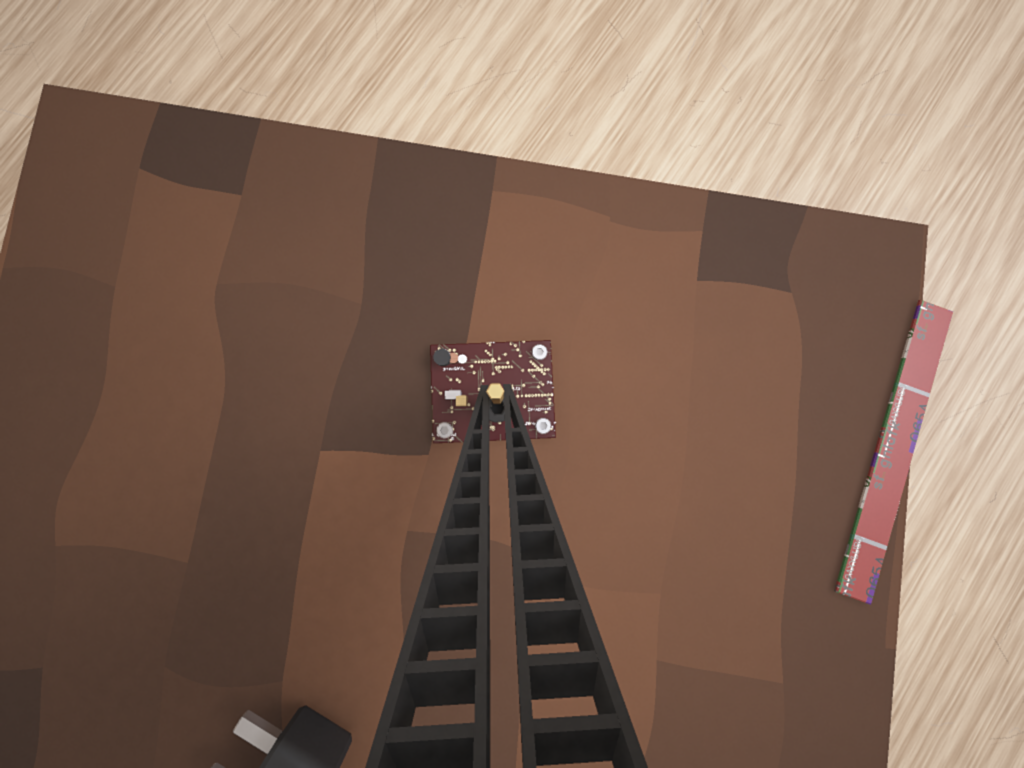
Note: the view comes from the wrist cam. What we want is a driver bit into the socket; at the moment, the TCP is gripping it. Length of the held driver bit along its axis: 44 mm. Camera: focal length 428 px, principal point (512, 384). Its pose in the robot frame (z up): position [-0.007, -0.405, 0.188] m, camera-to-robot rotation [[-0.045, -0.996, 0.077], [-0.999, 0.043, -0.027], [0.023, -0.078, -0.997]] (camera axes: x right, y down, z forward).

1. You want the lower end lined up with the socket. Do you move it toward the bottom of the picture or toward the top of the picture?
Down
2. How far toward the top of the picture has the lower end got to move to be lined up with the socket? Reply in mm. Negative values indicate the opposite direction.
-4.0
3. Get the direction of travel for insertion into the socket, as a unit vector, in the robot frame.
[0.00, 0.00, -1.00]
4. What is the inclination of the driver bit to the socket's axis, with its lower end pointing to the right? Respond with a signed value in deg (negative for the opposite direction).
0
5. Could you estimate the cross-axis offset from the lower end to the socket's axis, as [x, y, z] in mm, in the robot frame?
[-4.0, -0.1, 0.0]
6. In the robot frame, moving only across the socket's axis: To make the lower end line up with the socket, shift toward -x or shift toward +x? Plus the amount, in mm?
4.0 mm -x
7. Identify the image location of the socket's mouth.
(497, 407)
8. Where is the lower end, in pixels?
(496, 397)
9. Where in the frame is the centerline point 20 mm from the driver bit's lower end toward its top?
(496, 395)
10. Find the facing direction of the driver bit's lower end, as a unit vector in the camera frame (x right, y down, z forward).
[-0.02, 0.08, 1.00]
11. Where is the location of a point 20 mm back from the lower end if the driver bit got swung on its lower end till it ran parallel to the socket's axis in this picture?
(496, 395)
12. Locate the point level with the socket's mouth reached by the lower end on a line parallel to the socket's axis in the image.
(496, 397)
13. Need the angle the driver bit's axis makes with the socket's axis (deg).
0
